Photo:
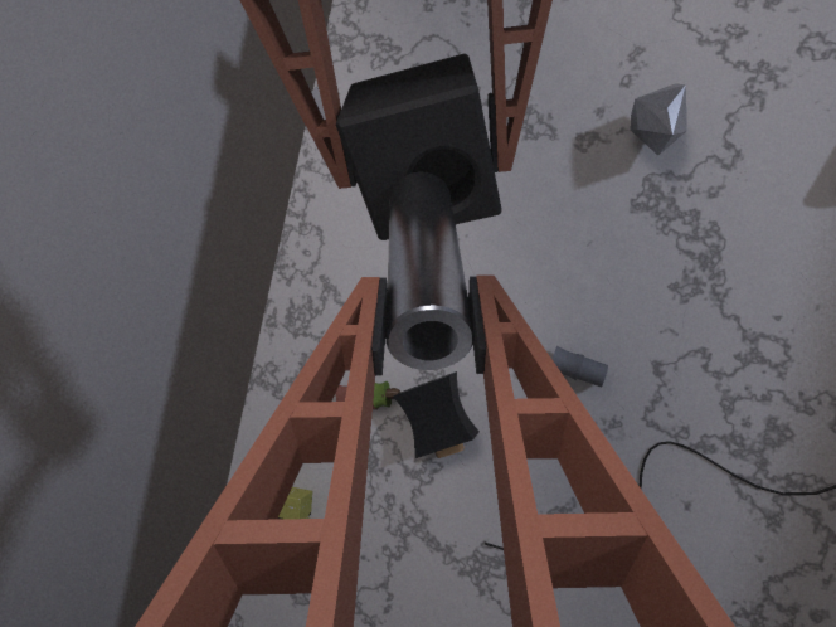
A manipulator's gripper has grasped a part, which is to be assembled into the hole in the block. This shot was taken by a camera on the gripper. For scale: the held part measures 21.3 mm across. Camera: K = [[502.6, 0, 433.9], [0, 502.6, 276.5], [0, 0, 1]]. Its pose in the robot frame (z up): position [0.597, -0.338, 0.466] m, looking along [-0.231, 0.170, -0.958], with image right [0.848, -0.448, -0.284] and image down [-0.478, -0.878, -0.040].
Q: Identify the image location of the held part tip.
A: (420, 200)

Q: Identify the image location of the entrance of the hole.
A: (443, 182)

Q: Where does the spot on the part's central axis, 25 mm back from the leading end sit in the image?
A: (423, 238)

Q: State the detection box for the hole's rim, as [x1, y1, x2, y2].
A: [411, 152, 475, 210]

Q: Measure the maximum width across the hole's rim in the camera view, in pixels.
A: 64 px

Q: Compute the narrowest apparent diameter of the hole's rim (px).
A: 58 px

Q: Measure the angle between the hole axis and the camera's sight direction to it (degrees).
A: 26°

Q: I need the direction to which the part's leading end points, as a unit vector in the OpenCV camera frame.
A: [-0.06, -0.60, 0.80]

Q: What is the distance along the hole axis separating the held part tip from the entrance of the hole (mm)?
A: 2.5 mm

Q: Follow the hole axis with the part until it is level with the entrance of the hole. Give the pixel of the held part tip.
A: (420, 196)

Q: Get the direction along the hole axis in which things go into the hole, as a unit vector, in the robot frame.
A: [0.09, 0.67, -0.74]

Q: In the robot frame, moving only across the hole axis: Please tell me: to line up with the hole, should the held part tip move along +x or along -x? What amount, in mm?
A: +x, 9.8 mm

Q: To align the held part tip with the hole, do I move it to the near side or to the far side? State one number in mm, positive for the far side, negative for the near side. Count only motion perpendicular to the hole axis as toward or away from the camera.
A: -5.3

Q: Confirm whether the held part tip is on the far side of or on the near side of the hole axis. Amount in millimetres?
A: Far side, 5.3 mm

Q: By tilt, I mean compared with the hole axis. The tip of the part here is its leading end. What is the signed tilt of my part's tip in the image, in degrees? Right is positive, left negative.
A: -2°

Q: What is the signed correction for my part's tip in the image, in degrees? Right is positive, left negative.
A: 2°

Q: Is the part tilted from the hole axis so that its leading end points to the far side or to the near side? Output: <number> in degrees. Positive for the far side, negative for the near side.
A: 0

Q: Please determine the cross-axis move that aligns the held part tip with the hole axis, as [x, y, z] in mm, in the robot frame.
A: [9.8, -0.2, 1.0]

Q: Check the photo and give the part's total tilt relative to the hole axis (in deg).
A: 2°
